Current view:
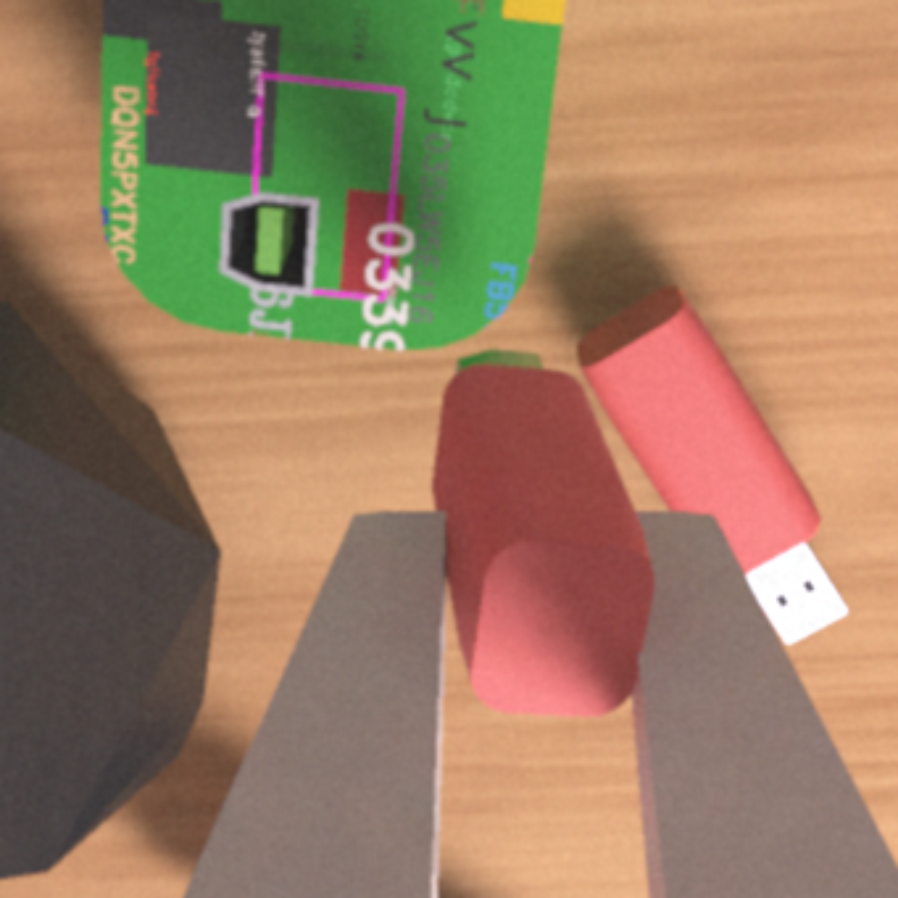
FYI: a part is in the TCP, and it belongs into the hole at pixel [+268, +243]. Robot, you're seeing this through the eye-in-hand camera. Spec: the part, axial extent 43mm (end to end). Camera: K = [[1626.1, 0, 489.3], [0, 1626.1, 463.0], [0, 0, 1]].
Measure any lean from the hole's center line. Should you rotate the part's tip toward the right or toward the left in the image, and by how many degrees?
Toward the right, 6°

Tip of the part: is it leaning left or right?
Left.

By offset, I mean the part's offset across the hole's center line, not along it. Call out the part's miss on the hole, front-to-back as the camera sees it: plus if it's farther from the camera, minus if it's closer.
+5.4 mm

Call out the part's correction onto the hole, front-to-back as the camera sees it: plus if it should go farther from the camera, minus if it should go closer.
-5.4 mm

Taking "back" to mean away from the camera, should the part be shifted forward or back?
forward

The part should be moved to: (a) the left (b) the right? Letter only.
a

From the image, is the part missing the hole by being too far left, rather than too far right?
No
